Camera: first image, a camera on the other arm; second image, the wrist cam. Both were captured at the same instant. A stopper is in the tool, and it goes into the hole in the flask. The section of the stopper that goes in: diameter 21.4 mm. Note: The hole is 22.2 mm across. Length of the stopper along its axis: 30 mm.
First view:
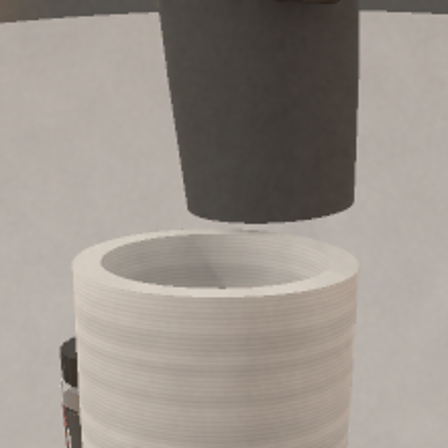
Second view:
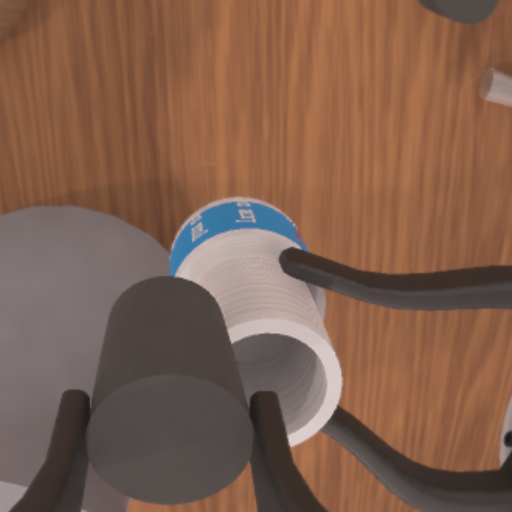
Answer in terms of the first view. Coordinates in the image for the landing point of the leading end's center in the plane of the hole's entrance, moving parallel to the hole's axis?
(270, 216)
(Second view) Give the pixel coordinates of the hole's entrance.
(266, 388)
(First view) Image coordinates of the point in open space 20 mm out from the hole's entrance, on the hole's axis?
(216, 52)
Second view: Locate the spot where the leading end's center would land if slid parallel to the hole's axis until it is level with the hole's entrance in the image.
(166, 323)
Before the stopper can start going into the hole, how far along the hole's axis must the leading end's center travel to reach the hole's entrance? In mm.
2 mm
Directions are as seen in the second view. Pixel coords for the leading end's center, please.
(165, 327)
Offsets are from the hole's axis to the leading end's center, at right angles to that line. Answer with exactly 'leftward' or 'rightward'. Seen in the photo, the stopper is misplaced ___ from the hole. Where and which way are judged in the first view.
rightward
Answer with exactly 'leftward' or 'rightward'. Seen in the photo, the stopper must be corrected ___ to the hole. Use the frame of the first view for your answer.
leftward
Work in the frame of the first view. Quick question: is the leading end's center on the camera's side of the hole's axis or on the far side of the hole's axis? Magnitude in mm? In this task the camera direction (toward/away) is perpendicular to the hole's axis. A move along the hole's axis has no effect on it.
far side, 21 mm
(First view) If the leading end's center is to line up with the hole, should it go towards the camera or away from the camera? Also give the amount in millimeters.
towards, 21 mm
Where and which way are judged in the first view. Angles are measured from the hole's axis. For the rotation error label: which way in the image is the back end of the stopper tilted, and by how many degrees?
Left, 4°
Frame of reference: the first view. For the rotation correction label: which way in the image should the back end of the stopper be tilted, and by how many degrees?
Right, 4°
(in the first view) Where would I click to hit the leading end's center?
(270, 202)
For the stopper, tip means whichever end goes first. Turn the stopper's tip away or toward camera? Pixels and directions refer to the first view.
toward
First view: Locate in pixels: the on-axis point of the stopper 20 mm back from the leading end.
(260, 33)
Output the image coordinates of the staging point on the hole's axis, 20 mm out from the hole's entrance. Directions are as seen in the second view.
(279, 454)
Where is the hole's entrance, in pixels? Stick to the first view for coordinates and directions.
(215, 258)
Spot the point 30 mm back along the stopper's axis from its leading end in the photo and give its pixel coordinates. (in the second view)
(170, 443)
